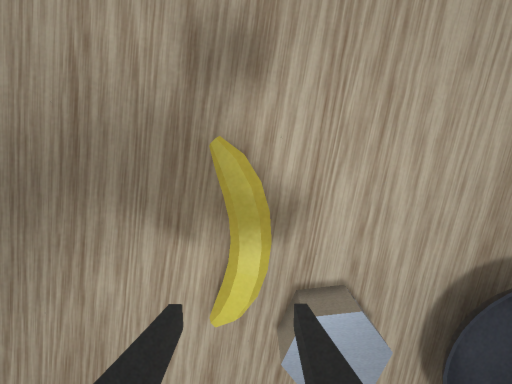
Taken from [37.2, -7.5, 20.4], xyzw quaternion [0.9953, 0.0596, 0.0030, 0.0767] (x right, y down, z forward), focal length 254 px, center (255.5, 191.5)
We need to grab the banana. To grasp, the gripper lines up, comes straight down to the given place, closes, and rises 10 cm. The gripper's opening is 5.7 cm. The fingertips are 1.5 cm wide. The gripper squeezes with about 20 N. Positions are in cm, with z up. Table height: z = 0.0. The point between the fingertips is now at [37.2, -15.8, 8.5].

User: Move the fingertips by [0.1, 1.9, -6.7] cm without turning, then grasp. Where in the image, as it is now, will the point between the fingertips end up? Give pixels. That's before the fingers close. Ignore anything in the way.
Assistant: [249, 236]

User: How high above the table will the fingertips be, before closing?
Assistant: 1.8 cm

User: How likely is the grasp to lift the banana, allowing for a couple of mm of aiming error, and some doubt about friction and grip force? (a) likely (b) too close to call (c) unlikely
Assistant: b
